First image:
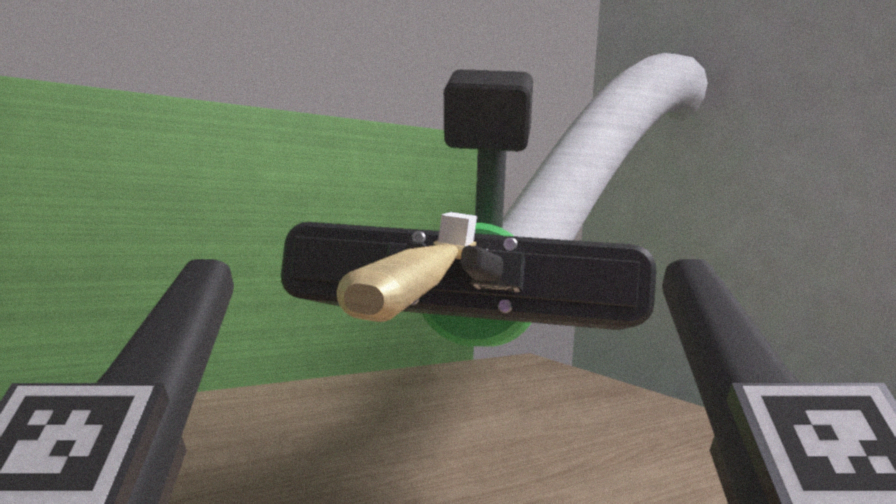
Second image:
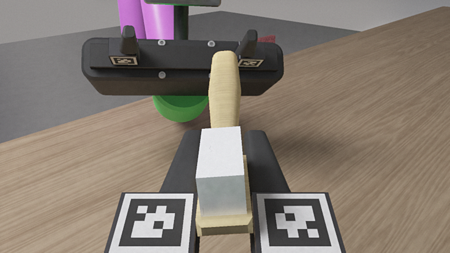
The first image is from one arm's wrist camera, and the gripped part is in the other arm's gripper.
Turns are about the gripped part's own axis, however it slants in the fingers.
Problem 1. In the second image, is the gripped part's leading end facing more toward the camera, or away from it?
Away
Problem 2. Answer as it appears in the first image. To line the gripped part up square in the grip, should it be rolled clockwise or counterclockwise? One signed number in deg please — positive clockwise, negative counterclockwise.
-5
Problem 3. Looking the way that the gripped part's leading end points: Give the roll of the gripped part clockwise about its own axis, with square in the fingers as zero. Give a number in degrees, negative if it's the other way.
-5
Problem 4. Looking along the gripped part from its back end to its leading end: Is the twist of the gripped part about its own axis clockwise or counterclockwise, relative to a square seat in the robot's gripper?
Counterclockwise
